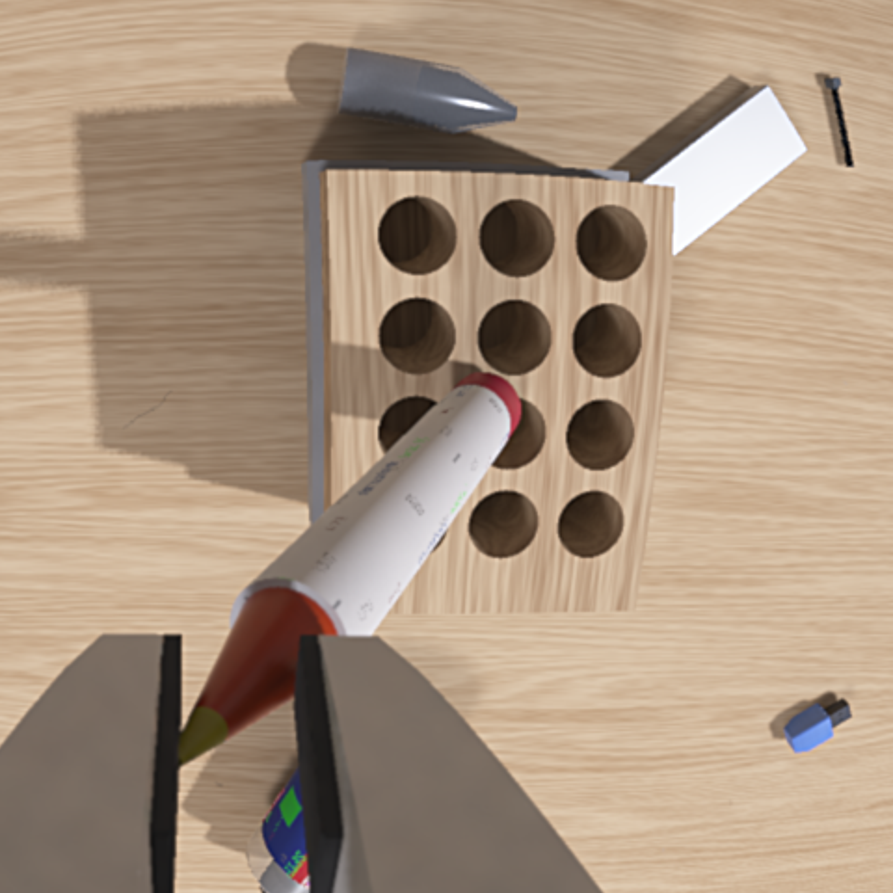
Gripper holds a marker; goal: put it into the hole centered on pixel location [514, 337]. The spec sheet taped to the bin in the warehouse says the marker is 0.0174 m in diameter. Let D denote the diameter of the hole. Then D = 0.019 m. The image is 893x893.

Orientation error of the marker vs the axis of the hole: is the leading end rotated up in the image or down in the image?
up
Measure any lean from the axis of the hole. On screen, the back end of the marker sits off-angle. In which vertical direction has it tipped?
Down
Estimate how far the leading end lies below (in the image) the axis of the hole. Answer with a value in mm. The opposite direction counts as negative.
+17
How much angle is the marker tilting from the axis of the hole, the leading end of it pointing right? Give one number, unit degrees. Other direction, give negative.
+24.4
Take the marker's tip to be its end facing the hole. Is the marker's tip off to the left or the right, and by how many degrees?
The right, 24.4°
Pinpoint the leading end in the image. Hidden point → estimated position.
(486, 405)
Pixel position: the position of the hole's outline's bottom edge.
(511, 375)
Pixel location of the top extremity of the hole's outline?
(518, 299)
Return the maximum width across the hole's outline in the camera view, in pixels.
77 px
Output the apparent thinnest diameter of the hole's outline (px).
74 px
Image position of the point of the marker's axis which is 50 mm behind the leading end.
(431, 471)
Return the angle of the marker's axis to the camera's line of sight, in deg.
19.6°
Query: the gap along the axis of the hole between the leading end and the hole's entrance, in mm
3 mm
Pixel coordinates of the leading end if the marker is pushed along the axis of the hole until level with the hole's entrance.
(484, 402)
